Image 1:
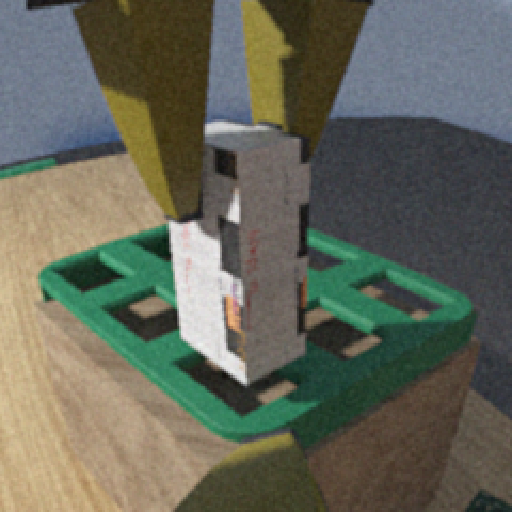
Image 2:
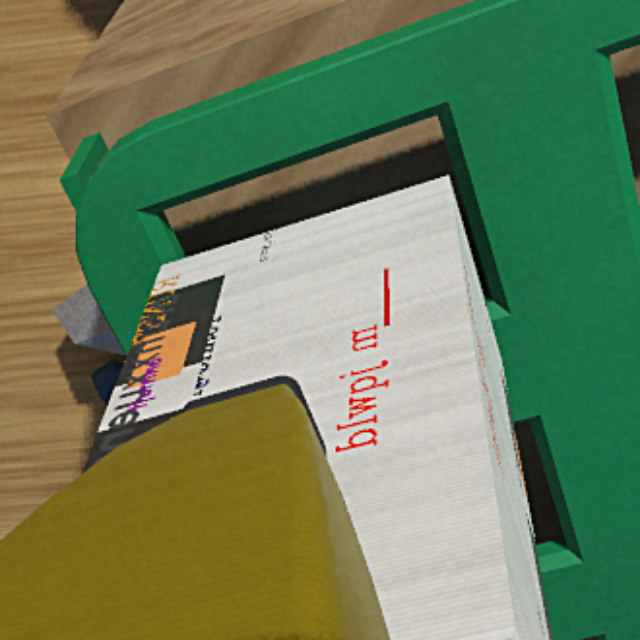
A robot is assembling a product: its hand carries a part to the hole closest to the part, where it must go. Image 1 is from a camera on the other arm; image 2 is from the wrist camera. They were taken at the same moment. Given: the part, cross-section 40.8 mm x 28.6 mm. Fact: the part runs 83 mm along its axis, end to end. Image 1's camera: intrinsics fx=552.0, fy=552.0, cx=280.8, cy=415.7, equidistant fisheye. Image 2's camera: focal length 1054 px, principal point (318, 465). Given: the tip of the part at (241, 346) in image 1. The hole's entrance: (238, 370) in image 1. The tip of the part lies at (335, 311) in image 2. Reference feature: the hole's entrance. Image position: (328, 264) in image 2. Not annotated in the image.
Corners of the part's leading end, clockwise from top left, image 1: (183, 339), (238, 314), (303, 354), (246, 384)
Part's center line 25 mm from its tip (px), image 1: (239, 289)
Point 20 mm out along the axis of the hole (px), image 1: (237, 327)
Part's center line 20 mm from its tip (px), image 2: (329, 386)
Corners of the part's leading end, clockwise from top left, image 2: (166, 266), (446, 178), (497, 355), (240, 424)
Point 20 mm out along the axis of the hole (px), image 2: (324, 333)
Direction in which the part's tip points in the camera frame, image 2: [0.05, -0.59, 0.81]
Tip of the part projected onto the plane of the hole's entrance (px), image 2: (336, 277)
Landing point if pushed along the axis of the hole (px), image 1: (242, 368)

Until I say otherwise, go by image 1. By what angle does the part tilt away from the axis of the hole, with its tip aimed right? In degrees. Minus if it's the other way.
1.2

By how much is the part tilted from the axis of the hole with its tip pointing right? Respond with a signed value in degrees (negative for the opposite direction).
1.2

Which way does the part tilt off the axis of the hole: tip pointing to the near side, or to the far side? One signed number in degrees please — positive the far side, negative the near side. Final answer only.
1.3

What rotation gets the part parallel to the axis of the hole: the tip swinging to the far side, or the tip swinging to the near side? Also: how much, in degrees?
Near side, 1.3°

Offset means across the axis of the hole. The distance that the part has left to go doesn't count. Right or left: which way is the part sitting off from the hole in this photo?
right

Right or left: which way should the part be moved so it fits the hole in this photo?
left

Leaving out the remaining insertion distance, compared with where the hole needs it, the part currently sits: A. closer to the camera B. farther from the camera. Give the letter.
B

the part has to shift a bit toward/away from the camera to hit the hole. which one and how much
toward, 1.8 mm
